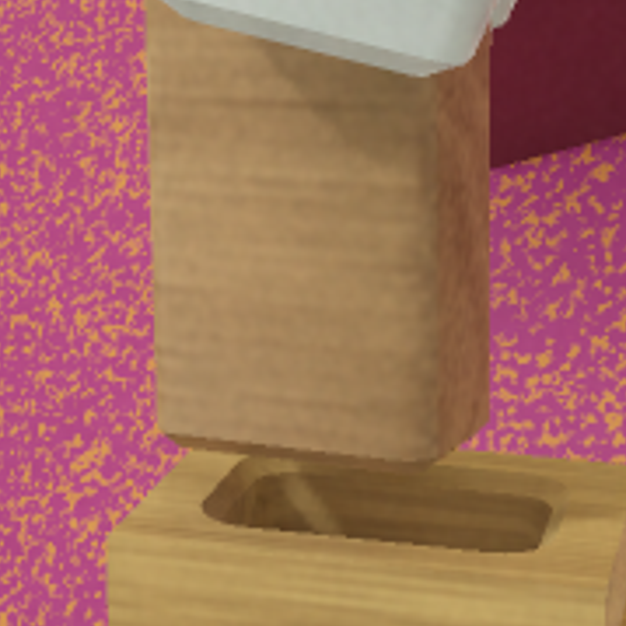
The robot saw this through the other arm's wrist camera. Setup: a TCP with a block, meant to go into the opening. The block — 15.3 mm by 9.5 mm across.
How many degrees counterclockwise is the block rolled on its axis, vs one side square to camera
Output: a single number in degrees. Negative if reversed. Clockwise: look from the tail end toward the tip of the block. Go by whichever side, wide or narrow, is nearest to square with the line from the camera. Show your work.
Across its tip, its midline runs from [206, 426] to [447, 454]
Square to the camera, that would run from [190, 442] to [456, 438]
So it's rolled about 25° clockwise
Answer: -25

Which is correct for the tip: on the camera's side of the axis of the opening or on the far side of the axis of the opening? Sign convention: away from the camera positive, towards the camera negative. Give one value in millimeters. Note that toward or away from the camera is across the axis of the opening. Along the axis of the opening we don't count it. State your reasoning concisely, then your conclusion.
Tip at [323, 440], opening at [388, 498]
Gap along the axis ≈ 3.2 mm
Pushed straight in, it lands at [322, 501]
Its miss has a component of 4.4 px towards the camera
Scale that way ≈ 6.65 px/mm
Offset = 4.4 / 6.65 = 0.7 mm
Answer: -0.7

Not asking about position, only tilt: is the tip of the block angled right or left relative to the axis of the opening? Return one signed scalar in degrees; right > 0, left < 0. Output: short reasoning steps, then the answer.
Tip at [323, 440]
10 mm back along its center line: [320, 245]
If it were straight, that would be at [327, 247]
The difference has a component of 7.0 px left
At about 20.21 px/mm, that's 7.0 / 20.21 = 0.3 mm
Its tail end leans asin(0.3 / 10) = 2° that way, so its tip points right
Answer: 2

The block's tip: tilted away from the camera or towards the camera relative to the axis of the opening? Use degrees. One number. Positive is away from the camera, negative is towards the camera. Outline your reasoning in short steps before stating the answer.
If it were straight, the block would be seen about 72° from end-on
It's seen about 74° from end-on
Its tail end leans 74 - 72 = 2° away from the camera, so its tip points towards the camera
Answer: -2

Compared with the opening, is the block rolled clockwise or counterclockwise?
clockwise
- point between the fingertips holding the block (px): [340, 25]
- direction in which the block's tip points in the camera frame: [0.01, 0.98, 0.19]
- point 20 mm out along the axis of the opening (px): [400, 111]
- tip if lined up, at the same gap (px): [390, 438]
